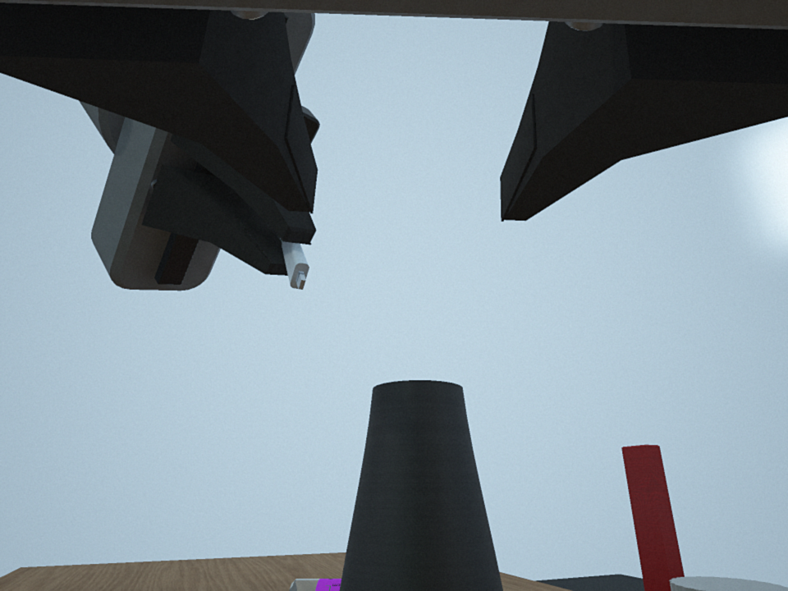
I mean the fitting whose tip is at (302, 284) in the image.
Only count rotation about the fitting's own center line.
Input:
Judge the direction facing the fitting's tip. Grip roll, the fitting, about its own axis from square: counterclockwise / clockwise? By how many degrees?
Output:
counterclockwise, 10 degrees
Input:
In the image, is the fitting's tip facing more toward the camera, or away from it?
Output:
toward
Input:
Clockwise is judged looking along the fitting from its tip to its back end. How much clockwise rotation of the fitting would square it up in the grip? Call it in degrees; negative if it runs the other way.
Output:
10
